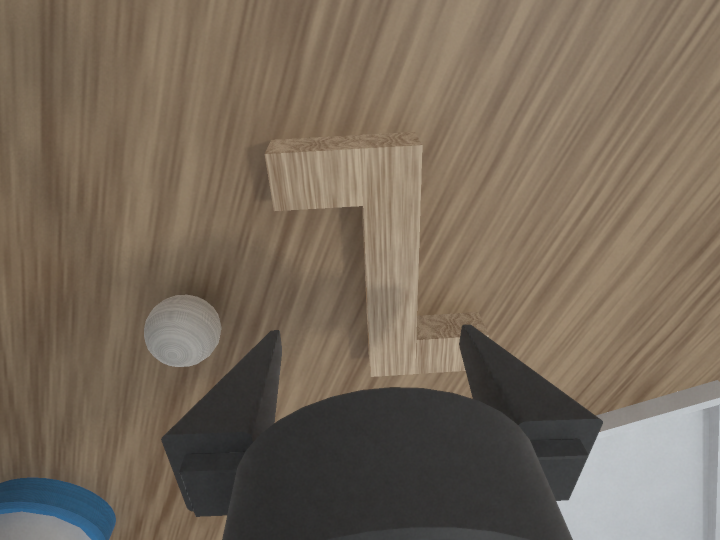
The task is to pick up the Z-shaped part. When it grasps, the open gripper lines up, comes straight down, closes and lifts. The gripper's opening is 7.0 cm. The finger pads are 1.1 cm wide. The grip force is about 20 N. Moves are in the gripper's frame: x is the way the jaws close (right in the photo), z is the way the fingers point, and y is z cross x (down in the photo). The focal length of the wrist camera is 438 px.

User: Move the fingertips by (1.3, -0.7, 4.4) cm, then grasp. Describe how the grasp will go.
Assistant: It's held firmly, and lifts cleanly.

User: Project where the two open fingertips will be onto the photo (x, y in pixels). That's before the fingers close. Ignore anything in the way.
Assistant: (317, 265) and (467, 262)
